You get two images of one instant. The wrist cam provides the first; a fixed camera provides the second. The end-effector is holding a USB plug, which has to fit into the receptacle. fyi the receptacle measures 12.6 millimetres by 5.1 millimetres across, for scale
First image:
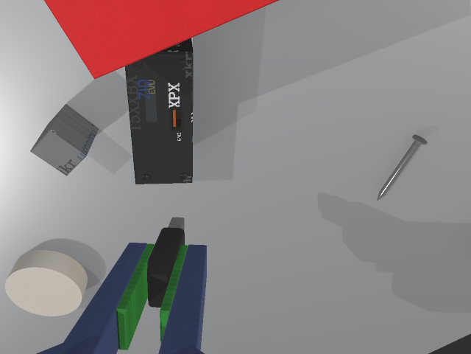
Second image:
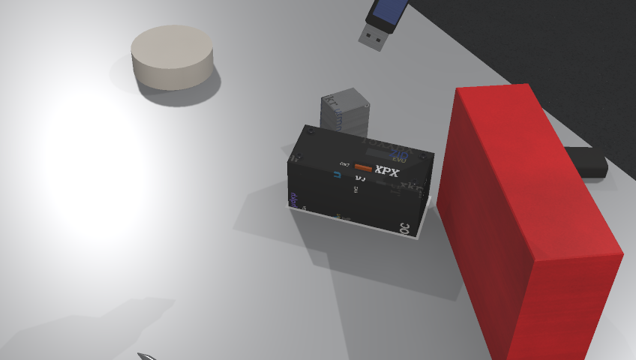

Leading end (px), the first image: (178, 232)
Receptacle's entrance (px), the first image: (176, 119)
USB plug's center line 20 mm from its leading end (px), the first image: (169, 258)
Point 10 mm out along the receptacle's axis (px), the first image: (176, 129)
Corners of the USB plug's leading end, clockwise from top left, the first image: (171, 216), (184, 217), (184, 247), (172, 246)
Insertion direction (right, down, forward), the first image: [-0.12, -0.59, 0.80]
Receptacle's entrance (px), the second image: (363, 166)
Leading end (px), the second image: (369, 44)
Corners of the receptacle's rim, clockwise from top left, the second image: (353, 161), (375, 166), (372, 172), (350, 167)
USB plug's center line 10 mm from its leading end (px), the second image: (377, 28)
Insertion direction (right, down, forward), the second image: [0.00, 0.69, 0.73]
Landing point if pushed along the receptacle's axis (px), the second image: (362, 165)
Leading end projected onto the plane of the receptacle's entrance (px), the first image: (174, 120)
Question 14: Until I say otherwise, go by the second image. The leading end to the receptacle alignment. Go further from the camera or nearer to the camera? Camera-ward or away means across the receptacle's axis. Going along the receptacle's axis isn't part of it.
Nearer
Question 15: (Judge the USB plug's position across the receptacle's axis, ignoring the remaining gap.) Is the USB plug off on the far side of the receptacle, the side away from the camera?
Yes
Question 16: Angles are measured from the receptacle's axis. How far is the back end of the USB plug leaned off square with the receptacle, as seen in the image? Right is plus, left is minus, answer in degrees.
20.0°
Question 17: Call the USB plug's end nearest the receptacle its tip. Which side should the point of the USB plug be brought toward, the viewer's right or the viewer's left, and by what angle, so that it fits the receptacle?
The viewer's right, 20.0°
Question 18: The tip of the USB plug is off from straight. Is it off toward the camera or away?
toward
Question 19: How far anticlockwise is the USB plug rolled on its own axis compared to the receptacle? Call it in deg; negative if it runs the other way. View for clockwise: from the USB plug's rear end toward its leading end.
1.1
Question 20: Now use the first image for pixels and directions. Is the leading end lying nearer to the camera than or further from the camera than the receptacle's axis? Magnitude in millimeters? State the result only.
Further, 0.5 mm
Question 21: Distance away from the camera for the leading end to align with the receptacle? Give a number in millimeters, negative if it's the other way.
-0.5
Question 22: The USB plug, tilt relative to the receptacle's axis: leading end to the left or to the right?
Right
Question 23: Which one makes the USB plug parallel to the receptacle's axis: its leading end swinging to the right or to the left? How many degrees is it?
Left, 8.9 degrees
